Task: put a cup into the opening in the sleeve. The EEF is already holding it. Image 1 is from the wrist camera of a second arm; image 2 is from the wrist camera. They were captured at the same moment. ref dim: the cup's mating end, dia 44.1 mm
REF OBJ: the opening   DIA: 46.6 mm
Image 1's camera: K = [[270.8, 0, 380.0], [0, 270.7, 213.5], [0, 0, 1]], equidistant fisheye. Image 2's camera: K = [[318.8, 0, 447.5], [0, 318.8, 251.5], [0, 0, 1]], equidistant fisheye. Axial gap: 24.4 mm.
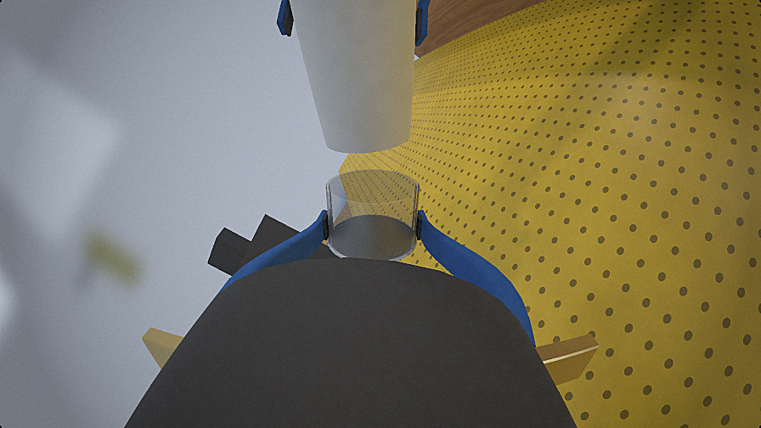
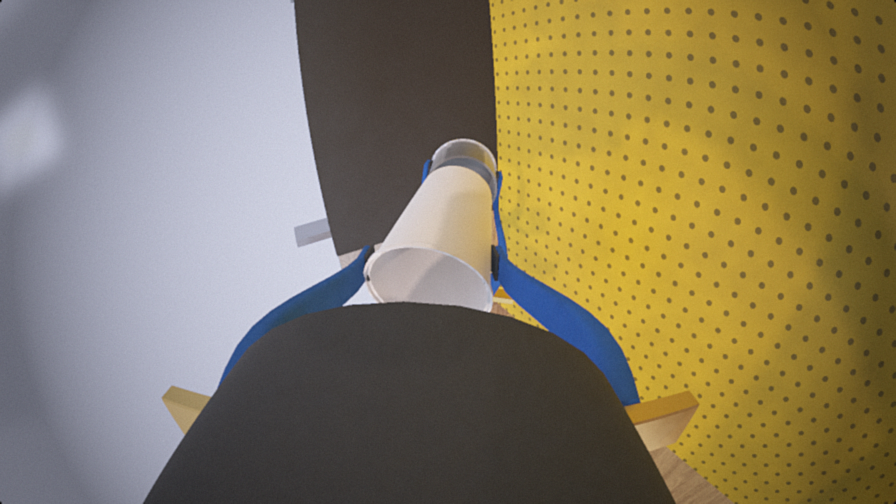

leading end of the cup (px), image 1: (367, 136)
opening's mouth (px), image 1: (372, 183)
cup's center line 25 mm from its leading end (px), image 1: (362, 89)
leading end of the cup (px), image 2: (456, 196)
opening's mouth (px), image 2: (461, 188)
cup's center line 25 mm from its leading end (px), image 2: (448, 221)
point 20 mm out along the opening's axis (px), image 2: (460, 202)
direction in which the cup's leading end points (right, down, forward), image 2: [0.20, -0.69, 0.69]
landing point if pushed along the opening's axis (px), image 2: (458, 180)
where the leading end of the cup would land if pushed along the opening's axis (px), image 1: (367, 179)

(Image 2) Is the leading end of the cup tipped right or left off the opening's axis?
right

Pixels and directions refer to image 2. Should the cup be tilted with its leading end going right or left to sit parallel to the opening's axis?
left

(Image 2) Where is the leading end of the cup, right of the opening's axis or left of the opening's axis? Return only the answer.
left

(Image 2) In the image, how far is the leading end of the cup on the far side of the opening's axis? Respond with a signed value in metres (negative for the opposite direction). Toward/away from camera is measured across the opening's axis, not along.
-0.006

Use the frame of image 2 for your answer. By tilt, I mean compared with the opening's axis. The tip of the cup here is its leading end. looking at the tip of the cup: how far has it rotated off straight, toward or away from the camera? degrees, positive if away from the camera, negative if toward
-8°

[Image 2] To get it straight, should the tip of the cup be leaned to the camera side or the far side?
Lean it 8° to the far side.
